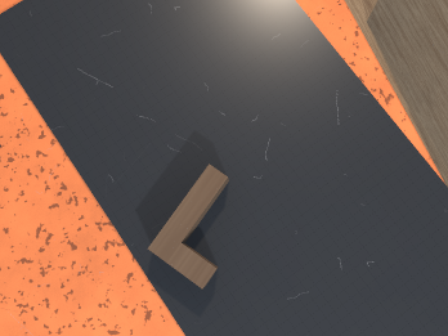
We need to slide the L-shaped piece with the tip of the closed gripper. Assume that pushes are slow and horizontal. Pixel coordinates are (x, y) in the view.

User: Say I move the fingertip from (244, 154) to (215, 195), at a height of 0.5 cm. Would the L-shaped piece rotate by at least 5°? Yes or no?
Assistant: No
